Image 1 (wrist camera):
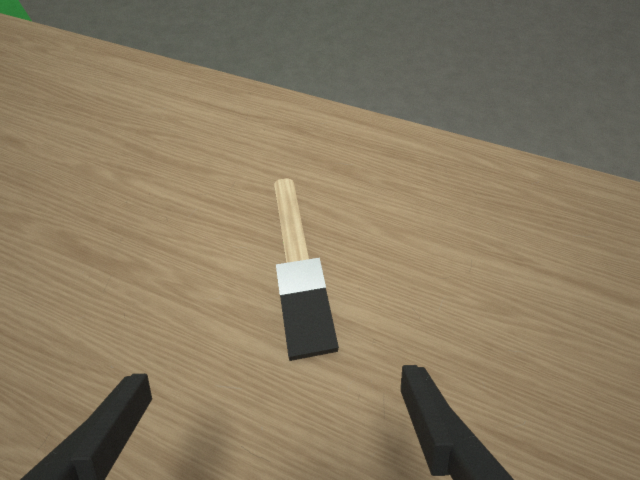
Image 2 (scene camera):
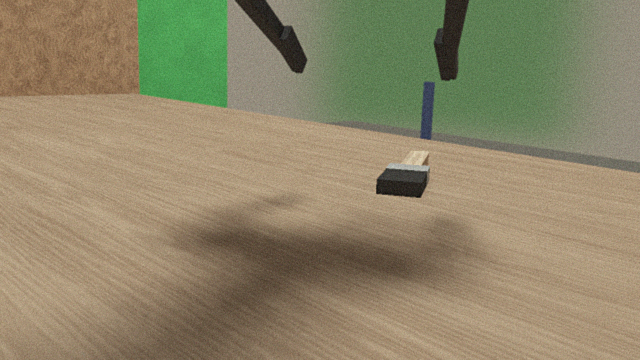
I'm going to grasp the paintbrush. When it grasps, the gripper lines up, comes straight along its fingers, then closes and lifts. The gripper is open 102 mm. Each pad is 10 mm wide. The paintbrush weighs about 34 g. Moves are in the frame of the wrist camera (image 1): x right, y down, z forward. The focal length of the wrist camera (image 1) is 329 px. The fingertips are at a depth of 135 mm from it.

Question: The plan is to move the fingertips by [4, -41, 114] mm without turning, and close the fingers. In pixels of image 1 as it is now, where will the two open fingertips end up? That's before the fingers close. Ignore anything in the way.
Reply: [234, 264] and [369, 261]

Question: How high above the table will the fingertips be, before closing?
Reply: 22 mm

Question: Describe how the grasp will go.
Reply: The fingers miss it, and close on air.
